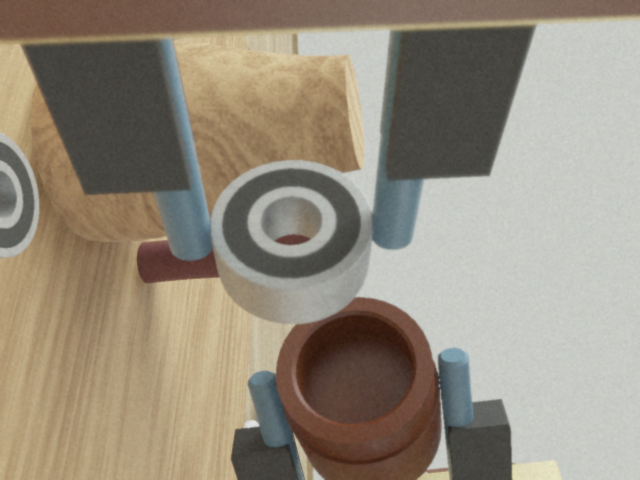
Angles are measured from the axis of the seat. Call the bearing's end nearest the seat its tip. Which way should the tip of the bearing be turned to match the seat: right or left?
Right
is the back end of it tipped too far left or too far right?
right
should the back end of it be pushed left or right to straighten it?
left
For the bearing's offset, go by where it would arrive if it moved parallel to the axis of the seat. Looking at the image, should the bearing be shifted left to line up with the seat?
No
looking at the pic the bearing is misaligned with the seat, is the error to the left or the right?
to the left
